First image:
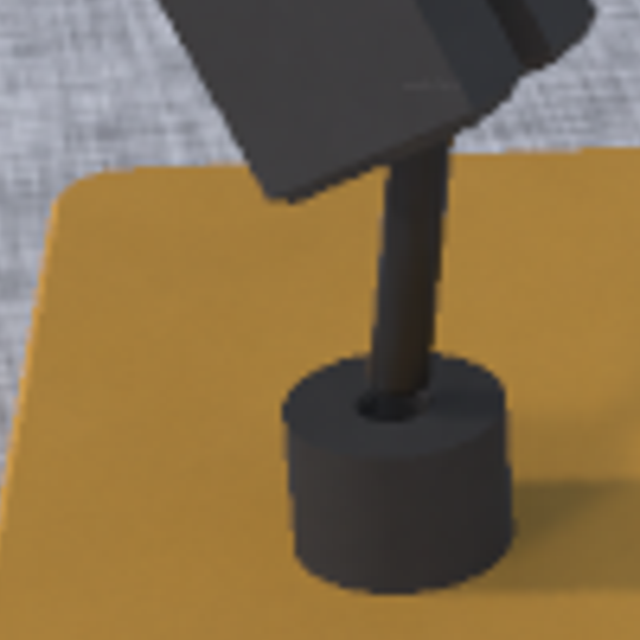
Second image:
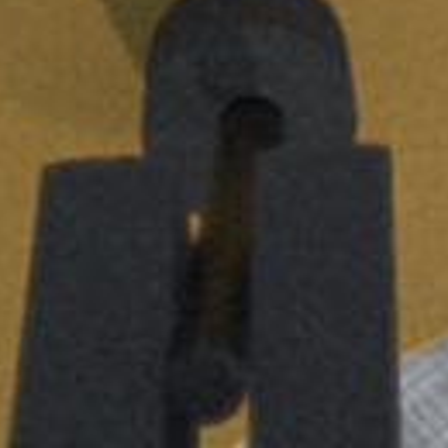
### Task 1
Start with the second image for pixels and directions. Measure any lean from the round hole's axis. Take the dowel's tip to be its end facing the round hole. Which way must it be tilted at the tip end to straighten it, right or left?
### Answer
left
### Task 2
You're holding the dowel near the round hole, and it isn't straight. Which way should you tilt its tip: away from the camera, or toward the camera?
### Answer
toward
